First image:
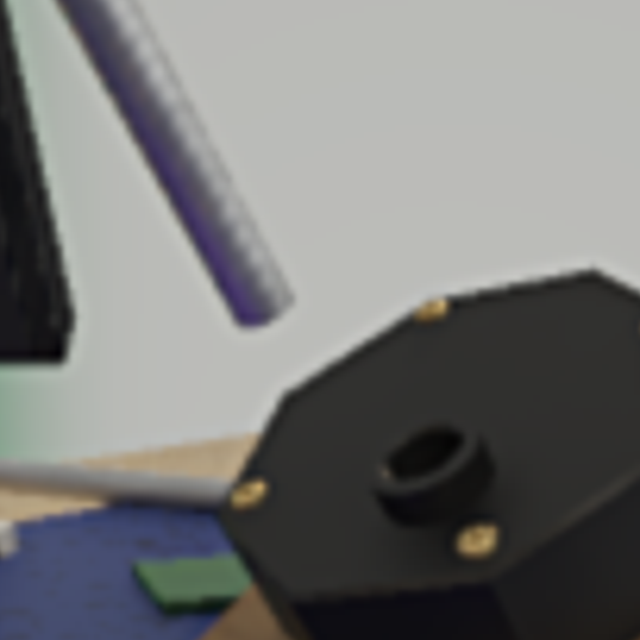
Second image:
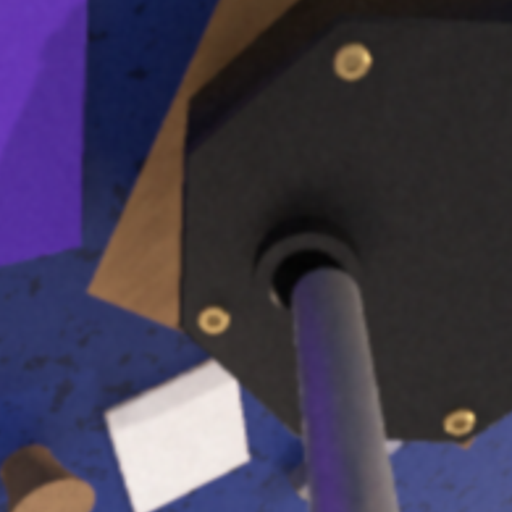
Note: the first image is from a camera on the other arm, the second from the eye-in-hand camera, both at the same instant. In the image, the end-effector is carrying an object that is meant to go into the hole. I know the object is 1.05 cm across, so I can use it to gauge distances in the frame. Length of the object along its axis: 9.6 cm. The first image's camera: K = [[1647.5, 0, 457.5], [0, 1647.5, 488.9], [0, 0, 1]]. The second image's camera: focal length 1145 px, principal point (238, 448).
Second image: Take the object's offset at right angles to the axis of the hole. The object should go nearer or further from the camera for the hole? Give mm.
Further, 14.2 mm.
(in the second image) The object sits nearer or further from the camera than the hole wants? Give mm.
Nearer, 14.2 mm.
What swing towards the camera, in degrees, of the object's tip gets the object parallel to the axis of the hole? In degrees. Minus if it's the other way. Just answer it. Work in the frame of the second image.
1
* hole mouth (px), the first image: (422, 452)
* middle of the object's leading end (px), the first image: (265, 310)
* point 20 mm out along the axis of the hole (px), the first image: (374, 356)
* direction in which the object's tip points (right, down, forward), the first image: [0.38, 0.75, 0.54]
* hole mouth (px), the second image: (308, 284)
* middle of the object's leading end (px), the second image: (325, 299)
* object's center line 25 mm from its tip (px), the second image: (336, 384)
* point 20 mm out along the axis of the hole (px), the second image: (314, 338)
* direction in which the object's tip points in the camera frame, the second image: [0.00, -0.58, 0.82]
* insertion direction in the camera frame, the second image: [0.00, -0.59, 0.81]
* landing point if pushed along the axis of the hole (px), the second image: (315, 212)
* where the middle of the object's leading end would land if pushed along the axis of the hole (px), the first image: (346, 464)
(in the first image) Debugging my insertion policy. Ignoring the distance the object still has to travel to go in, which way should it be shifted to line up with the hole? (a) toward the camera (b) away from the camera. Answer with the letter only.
a
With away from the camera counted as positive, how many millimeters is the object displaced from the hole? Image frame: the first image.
7.7 mm
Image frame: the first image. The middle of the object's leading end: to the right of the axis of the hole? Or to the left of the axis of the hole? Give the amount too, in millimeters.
left, 12.3 mm
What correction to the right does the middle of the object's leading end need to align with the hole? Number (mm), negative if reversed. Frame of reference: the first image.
12.3
